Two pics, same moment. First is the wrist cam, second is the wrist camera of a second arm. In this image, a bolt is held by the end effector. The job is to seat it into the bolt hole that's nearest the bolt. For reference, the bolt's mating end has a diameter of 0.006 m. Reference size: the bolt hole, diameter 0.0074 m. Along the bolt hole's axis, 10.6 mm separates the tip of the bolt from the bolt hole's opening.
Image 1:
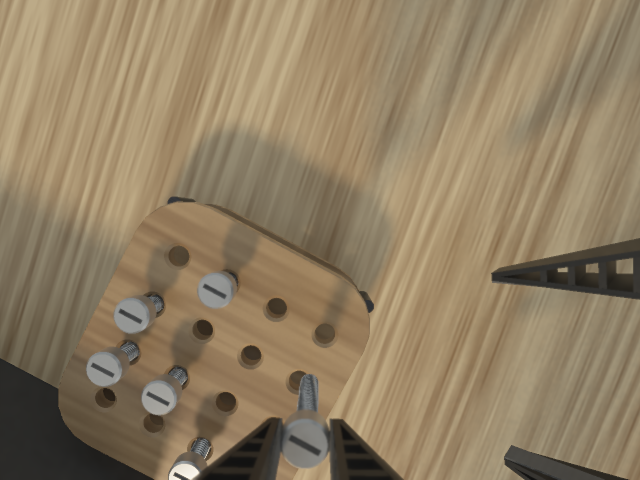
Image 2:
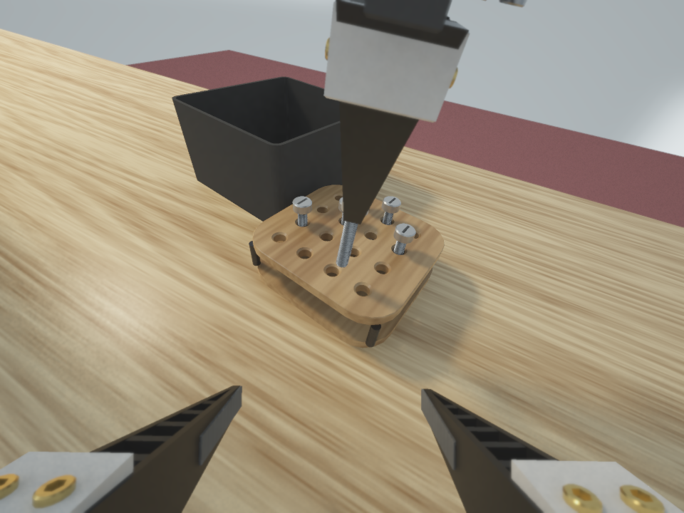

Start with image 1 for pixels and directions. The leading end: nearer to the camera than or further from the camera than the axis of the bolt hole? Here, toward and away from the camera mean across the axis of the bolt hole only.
nearer
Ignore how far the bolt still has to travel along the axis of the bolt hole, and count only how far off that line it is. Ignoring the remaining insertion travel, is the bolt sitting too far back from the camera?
No.
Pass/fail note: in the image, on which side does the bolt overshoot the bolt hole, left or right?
Right
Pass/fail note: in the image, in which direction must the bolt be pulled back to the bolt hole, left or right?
Left
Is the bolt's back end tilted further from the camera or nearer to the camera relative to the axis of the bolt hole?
nearer
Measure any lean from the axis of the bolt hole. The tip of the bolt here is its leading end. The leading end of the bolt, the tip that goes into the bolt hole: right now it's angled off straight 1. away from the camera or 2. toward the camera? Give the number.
1
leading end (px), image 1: [309, 382]
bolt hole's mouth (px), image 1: [298, 381]
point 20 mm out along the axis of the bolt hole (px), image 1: [294, 410]
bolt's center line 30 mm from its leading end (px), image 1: [306, 426]
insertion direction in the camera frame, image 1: [0.00, -0.06, 1.00]
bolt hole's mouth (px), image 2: [332, 270]
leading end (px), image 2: [341, 263]
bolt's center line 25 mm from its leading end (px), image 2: [351, 224]
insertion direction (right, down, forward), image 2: [-0.09, 0.70, 0.70]
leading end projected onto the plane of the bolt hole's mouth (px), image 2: [339, 277]
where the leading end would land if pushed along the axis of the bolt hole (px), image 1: [310, 369]
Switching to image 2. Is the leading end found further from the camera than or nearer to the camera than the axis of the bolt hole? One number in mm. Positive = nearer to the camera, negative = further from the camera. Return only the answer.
4
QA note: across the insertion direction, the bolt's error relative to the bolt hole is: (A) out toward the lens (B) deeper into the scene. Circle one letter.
A
